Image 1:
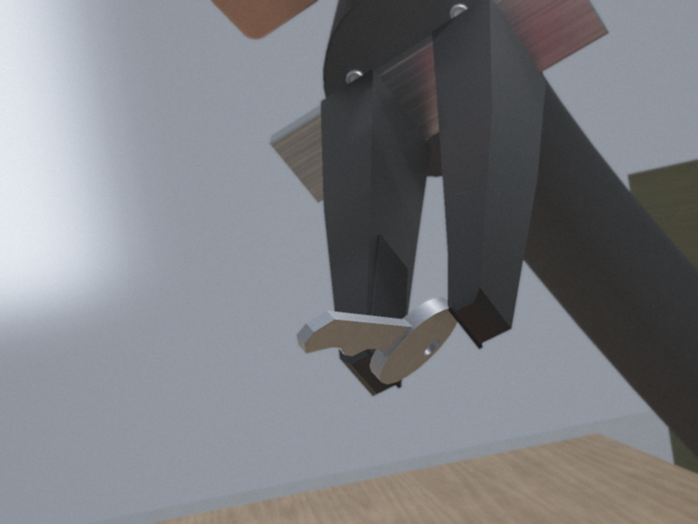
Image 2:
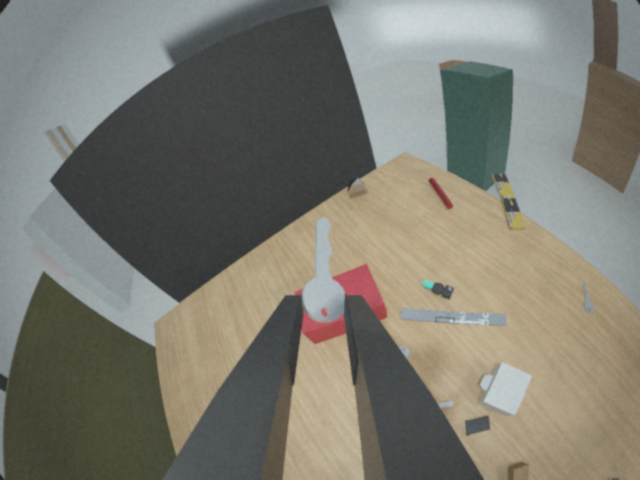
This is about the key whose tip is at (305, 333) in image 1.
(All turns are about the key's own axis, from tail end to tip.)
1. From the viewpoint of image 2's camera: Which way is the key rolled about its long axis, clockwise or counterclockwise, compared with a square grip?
clockwise
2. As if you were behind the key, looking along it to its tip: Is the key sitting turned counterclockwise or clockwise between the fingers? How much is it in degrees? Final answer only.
22° clockwise
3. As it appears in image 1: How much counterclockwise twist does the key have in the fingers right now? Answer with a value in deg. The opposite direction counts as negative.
22
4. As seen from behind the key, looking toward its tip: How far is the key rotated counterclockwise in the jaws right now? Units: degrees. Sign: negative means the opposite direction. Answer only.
-22
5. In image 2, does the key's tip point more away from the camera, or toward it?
away
